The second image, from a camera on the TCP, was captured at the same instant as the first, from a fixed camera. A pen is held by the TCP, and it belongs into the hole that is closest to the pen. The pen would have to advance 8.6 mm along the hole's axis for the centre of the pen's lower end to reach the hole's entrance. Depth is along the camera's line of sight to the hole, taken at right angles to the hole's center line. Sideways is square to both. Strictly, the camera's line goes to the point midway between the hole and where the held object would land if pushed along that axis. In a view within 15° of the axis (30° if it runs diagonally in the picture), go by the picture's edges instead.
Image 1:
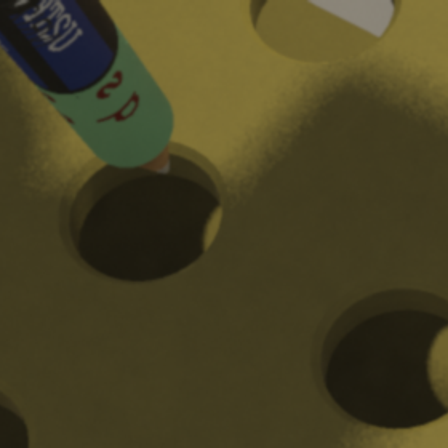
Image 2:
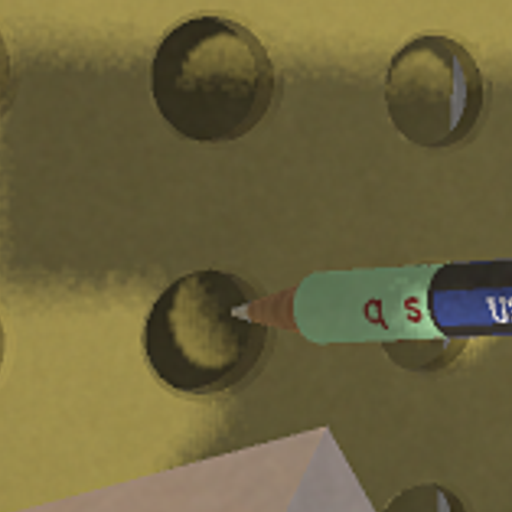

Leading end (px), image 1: (164, 169)
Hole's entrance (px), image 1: (143, 210)
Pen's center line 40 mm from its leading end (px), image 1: (50, 22)
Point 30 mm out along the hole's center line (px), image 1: (78, 30)
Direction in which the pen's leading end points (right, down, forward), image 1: [0.07, 0.17, 0.98]
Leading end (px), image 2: (233, 312)
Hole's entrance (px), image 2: (211, 332)
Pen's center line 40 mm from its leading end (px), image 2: (489, 298)
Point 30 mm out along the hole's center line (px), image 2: (335, 363)
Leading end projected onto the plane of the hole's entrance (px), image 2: (200, 305)
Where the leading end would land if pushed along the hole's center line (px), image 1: (180, 215)
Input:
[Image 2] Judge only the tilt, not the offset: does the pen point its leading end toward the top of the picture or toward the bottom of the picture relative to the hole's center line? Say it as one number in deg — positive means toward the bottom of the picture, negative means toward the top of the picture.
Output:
+12
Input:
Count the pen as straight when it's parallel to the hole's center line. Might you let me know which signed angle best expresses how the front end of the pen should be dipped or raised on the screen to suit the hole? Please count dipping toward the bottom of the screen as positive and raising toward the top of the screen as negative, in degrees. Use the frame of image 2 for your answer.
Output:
-12°
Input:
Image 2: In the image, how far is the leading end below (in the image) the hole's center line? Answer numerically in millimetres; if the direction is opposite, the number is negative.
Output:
-3.1
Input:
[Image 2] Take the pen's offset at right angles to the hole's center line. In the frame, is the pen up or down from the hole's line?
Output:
It's up from the line in the frame.
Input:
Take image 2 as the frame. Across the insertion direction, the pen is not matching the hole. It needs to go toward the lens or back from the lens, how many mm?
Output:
Back from the lens, 2.4 mm.
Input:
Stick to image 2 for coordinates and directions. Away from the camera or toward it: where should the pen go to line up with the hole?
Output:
Away from it
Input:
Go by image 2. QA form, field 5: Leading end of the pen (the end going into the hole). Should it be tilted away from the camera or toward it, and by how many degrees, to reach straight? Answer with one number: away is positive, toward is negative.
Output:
12°
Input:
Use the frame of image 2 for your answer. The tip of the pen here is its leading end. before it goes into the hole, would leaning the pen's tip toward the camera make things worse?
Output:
yes
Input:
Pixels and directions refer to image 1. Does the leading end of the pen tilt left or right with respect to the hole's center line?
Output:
Right
